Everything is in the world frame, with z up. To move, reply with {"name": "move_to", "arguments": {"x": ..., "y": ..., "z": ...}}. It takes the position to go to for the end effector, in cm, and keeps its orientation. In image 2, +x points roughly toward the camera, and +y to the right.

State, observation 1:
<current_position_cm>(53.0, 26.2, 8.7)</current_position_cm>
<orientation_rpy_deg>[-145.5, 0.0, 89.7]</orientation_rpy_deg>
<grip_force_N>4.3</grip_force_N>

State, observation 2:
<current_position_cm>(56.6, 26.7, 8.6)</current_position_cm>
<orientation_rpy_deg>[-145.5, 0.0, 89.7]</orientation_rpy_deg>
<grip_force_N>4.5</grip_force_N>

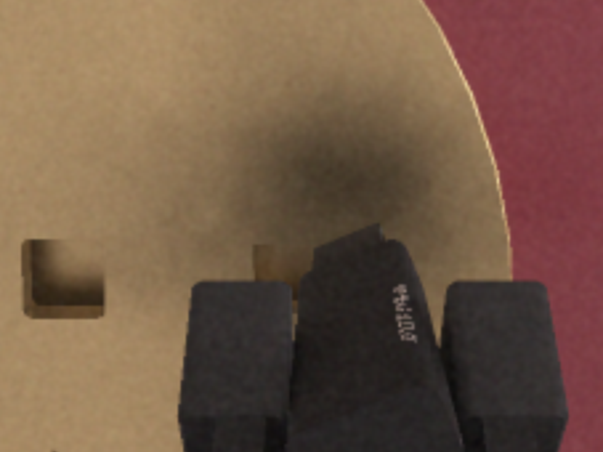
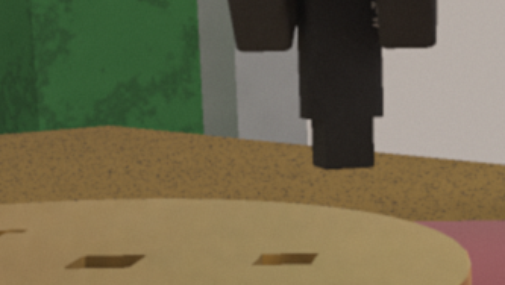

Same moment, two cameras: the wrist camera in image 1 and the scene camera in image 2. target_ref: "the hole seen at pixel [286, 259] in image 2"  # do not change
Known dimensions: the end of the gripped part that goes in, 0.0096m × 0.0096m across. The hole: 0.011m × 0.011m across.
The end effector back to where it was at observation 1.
{"name": "move_to", "arguments": {"x": 53.0, "y": 26.2, "z": 8.7}}

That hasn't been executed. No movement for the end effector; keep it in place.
{"name": "move_to", "arguments": {"x": 56.6, "y": 26.7, "z": 8.6}}

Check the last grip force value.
4.5 N
